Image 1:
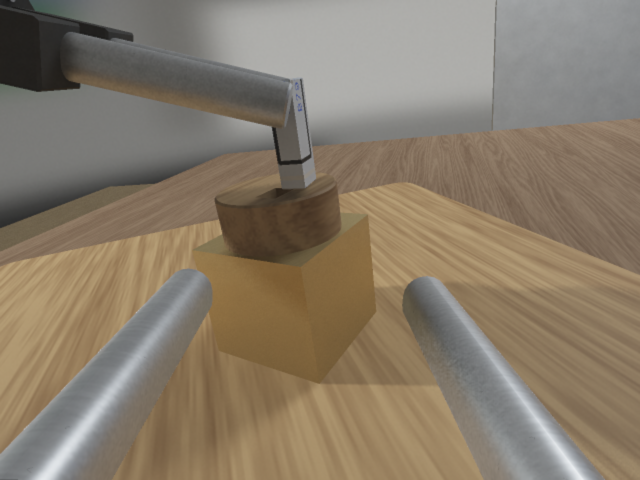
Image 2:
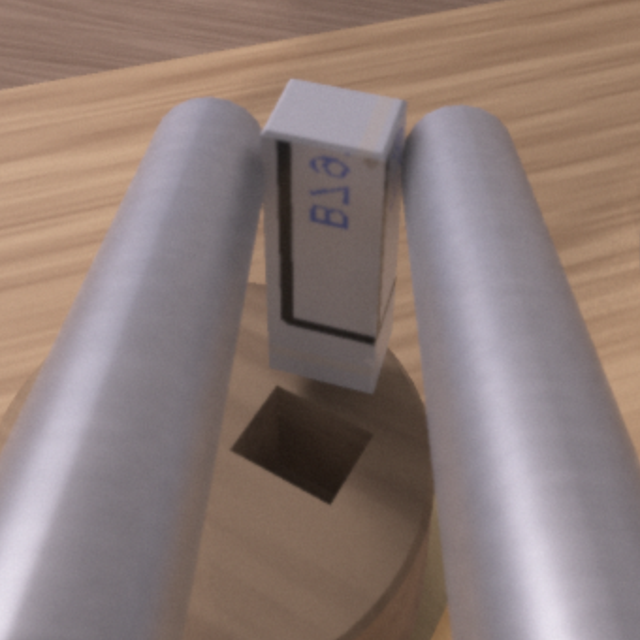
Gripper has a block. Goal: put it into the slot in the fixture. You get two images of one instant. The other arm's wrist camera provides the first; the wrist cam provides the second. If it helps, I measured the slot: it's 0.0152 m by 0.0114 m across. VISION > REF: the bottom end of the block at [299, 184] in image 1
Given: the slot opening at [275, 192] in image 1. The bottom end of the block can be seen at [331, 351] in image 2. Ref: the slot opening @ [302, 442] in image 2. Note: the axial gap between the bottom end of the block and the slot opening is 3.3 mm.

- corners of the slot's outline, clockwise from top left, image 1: [254, 197], [275, 187], [295, 188], [275, 198]
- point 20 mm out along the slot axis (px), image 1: [267, 148]
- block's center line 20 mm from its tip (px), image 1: [292, 138]
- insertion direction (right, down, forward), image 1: [0.13, 0.92, 0.37]
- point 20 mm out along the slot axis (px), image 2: [301, 344]
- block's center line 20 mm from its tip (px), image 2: [333, 251]
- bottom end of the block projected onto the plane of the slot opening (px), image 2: [331, 366]
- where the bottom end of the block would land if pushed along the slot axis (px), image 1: [300, 192]

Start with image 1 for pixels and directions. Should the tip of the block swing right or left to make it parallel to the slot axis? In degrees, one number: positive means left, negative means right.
0.0

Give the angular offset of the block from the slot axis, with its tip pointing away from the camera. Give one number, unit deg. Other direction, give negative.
0.0

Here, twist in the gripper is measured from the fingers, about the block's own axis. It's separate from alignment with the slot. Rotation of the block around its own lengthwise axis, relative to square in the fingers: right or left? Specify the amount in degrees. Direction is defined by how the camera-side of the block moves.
15.1 degrees left

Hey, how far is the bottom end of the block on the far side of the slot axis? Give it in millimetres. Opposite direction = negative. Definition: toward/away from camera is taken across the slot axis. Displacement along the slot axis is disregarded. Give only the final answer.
-5

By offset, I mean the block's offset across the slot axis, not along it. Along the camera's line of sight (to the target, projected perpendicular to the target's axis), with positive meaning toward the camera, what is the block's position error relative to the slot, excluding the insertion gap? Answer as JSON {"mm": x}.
{"mm": 5}

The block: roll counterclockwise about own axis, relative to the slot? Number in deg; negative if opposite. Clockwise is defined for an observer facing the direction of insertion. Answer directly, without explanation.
+13.7

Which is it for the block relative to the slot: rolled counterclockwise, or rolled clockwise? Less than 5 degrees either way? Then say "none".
counterclockwise

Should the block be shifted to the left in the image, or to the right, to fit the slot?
It should be shifted to the left.

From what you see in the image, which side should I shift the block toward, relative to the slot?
The left

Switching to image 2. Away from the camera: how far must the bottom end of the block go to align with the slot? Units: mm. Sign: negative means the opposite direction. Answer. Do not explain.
-12

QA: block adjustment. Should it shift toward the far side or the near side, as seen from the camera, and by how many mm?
Near side, 12 mm
